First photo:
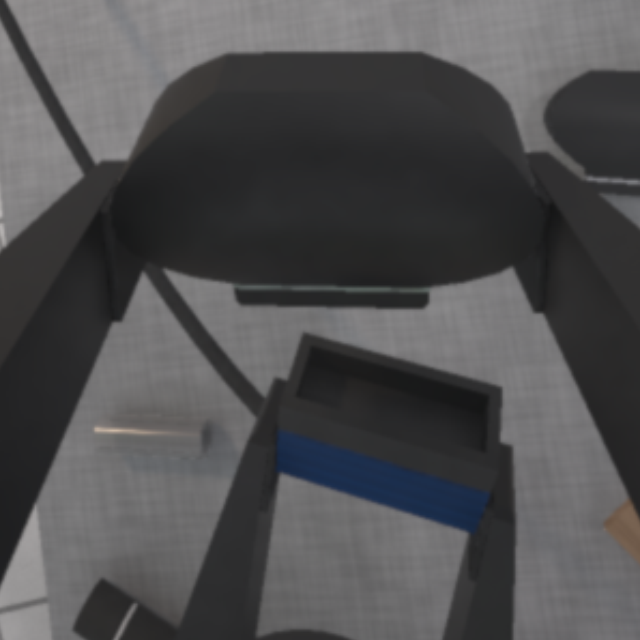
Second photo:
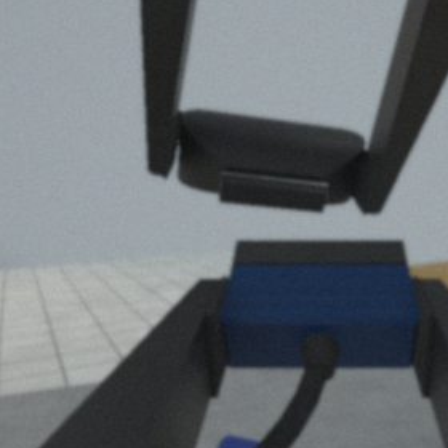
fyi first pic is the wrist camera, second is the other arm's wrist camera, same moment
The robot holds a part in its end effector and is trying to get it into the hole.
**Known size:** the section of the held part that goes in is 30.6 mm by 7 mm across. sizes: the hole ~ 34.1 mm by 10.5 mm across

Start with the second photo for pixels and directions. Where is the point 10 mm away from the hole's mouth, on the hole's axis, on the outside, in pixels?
(320, 237)
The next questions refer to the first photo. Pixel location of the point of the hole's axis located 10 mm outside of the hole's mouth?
(399, 363)
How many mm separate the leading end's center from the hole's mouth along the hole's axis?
26 mm
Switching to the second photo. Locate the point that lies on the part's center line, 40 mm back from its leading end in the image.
(270, 135)
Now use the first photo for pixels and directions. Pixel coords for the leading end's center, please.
(332, 290)
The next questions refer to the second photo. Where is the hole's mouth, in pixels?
(320, 264)
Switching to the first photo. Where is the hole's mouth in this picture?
(393, 395)
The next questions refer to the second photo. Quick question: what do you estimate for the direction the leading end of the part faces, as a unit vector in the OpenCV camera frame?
[0.11, 0.53, -0.84]
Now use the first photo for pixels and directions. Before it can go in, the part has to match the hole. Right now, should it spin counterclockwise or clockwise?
clockwise
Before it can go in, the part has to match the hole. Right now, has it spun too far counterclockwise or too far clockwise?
counterclockwise
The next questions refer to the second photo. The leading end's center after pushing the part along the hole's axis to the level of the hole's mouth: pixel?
(266, 261)
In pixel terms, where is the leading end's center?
(274, 198)
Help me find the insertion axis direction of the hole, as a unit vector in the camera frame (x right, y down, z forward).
[0.00, 0.56, -0.83]
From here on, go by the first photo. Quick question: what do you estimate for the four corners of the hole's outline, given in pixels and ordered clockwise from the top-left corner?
(311, 345), (489, 395), (486, 453), (295, 396)
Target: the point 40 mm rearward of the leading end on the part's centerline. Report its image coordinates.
(322, 87)
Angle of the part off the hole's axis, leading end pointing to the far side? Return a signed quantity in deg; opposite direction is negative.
-2
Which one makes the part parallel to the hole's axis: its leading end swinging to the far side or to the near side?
Far side
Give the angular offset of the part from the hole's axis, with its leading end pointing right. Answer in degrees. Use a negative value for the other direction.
6
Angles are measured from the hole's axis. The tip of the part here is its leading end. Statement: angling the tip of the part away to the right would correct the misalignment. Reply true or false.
false
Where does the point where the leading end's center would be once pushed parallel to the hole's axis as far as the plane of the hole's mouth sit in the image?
(323, 381)
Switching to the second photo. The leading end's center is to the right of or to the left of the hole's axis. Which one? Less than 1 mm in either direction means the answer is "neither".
Left
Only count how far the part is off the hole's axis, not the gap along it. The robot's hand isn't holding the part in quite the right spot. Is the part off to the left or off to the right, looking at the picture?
It's off to the left.
